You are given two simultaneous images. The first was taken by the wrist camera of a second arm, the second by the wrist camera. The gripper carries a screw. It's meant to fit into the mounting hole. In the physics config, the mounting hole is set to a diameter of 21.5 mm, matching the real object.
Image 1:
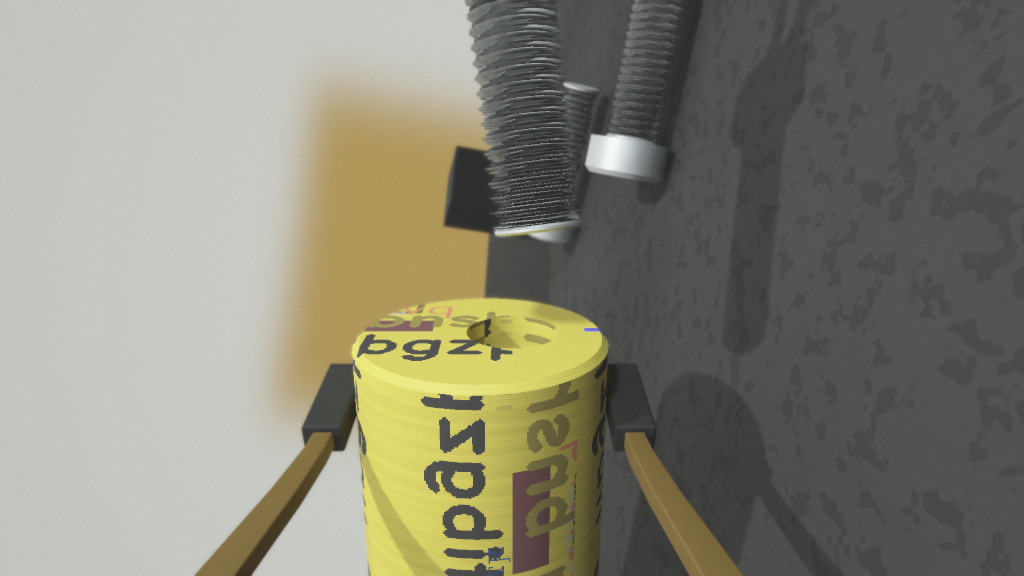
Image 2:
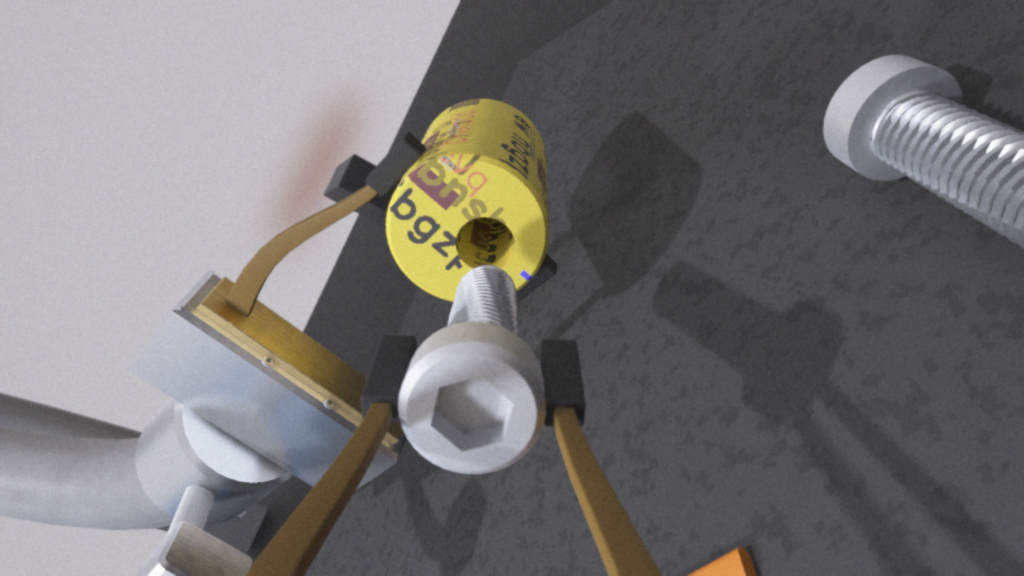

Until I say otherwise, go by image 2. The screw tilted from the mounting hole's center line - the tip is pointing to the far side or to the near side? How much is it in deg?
12° to the far side
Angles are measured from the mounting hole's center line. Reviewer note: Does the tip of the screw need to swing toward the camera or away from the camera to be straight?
The tip needs to swing 12° toward the camera.
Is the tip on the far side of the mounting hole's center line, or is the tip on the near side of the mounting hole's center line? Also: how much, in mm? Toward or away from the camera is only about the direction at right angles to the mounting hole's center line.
6 mm to the far side
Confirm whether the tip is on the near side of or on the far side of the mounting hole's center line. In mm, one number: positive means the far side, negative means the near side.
+6
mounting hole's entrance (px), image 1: (512, 331)
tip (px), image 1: (538, 231)
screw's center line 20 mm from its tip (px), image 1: (528, 138)
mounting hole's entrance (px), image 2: (485, 244)
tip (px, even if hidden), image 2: (487, 293)
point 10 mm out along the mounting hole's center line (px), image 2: (483, 257)
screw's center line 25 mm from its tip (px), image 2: (483, 319)
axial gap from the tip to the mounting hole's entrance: 24 mm
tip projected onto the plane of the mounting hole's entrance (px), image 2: (491, 260)
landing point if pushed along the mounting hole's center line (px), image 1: (537, 335)
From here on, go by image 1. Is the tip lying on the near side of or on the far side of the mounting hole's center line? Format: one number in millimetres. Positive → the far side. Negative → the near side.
-3
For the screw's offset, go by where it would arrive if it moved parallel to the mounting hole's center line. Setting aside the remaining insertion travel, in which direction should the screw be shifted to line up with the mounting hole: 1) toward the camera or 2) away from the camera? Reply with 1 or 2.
2
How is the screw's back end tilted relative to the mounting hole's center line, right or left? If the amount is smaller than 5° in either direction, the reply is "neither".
left
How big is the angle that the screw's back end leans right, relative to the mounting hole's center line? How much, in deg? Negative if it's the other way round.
-7
